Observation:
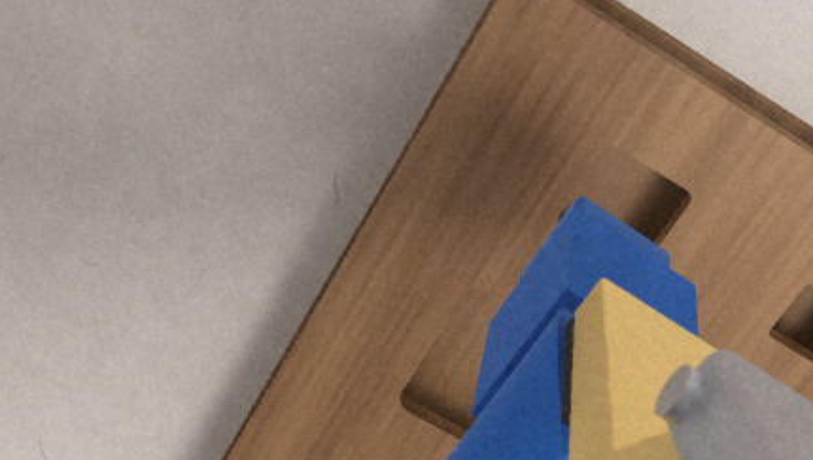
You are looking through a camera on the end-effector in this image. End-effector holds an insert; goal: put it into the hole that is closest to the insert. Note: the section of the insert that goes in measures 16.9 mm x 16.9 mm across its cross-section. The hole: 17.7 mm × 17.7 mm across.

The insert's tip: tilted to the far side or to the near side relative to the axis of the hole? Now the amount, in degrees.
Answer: far side, 1°

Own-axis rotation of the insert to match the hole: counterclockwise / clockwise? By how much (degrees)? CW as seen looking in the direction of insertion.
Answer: counterclockwise, 2°

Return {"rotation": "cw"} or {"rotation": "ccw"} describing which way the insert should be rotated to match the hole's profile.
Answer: {"rotation": "ccw"}

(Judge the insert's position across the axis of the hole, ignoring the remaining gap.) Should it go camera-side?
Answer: No.

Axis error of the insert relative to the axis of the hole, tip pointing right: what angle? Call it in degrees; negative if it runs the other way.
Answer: 1
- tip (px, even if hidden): (594, 265)
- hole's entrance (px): (623, 210)
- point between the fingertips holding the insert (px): (579, 454)
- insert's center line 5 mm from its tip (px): (593, 280)
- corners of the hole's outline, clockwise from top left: (608, 141), (695, 195), (638, 274), (553, 224)
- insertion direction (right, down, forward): [0.04, -0.54, 0.84]
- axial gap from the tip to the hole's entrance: 3.50 cm
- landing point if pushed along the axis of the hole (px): (597, 178)
